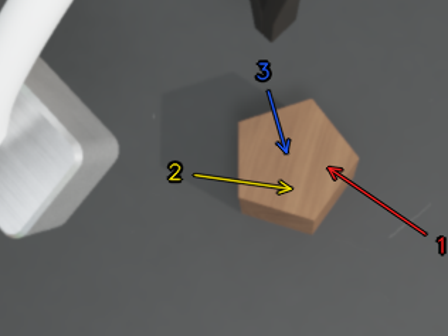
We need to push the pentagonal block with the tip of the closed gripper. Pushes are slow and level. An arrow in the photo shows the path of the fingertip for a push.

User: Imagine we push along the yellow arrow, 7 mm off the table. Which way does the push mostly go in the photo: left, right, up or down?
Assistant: right

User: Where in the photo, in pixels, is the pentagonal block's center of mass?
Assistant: [292, 168]

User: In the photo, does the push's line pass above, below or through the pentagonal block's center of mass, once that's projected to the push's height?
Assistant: Below it

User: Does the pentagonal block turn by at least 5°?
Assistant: Yes.
